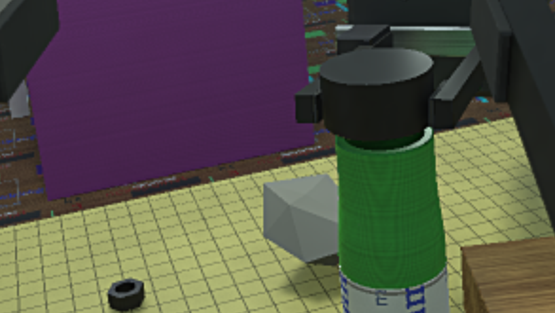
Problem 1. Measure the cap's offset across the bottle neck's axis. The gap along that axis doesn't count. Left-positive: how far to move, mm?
-1.2 mm
